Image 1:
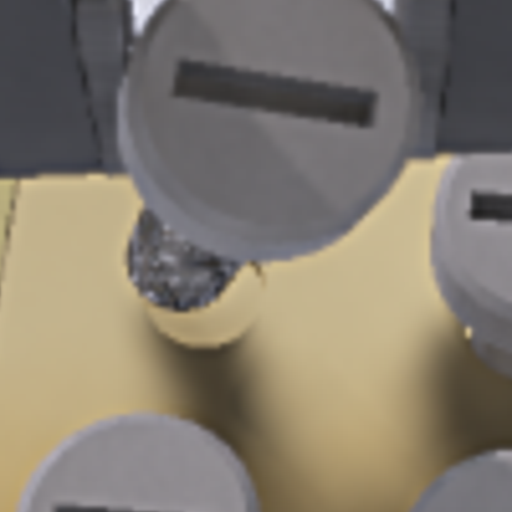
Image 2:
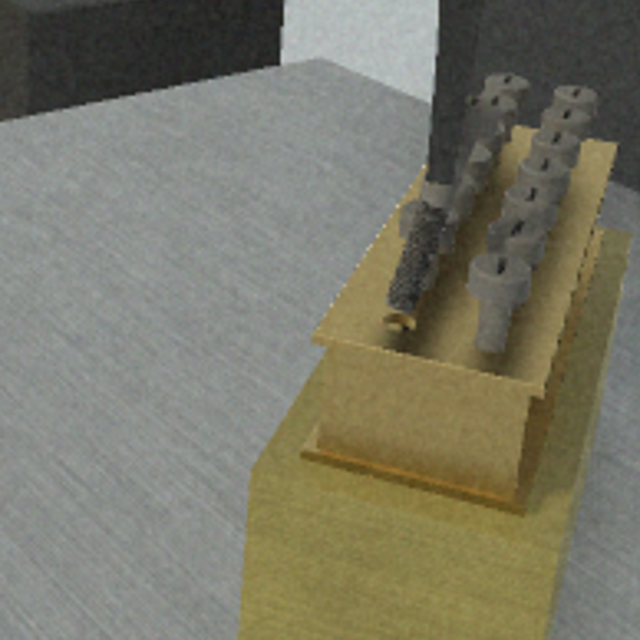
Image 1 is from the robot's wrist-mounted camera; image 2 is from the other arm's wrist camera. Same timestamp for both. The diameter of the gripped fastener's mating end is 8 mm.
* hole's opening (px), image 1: [204, 289]
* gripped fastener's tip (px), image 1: [180, 258]
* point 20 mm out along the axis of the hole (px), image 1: [191, 185]
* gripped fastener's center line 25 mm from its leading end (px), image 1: [215, 198]
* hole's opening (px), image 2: [399, 322]
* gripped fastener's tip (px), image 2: [399, 306]
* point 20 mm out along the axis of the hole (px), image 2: [407, 252]
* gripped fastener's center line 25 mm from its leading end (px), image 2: [431, 217]
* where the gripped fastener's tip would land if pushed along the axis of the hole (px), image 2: [397, 324]
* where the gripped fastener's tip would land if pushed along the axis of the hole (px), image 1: [184, 284]
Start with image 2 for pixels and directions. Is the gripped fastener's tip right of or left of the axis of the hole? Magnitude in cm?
0.05 cm left
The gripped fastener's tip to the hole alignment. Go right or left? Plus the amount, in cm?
0.05 cm right
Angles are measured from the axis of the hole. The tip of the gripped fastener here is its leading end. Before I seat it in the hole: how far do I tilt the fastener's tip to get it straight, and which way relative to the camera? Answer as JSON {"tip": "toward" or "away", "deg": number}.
{"tip": "away", "deg": 7}
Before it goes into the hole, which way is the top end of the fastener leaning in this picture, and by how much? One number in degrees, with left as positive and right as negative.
-13°
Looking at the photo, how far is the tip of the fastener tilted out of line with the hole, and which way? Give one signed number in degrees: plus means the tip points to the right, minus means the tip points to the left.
-13°
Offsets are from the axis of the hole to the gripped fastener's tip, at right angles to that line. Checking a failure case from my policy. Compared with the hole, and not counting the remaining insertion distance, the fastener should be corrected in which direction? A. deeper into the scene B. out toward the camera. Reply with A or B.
A
